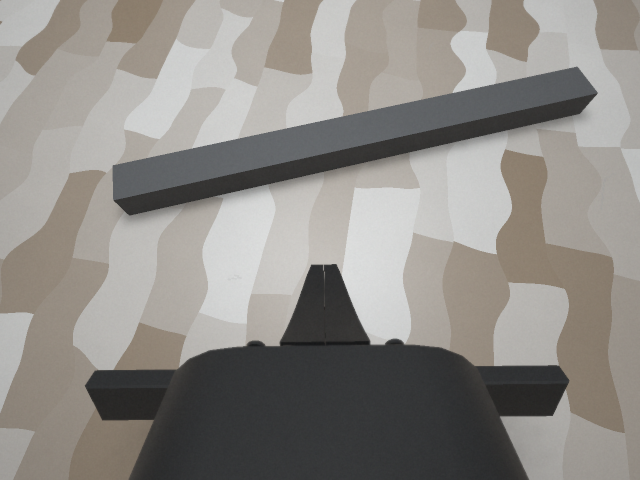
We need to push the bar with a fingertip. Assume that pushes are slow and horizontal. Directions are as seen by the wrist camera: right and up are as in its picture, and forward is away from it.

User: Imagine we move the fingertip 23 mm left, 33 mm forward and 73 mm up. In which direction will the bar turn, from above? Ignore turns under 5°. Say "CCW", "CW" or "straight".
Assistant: CW

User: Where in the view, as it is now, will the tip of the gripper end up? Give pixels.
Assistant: [277, 123]

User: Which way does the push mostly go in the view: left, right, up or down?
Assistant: up

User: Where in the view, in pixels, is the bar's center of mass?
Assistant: [363, 137]

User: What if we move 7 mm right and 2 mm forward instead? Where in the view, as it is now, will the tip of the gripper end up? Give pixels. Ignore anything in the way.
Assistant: [341, 271]

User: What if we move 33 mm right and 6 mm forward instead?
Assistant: [399, 271]

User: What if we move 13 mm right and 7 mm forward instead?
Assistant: [354, 270]
